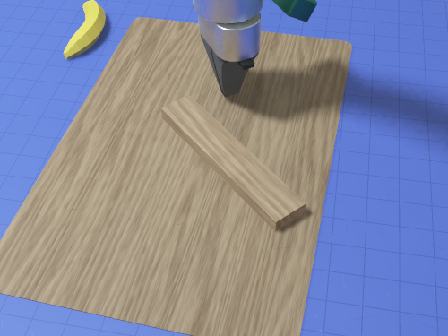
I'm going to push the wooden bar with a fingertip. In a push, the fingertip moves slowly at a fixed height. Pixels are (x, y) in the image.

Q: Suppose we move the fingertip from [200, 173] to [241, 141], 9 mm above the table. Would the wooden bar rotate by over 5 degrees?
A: Yes
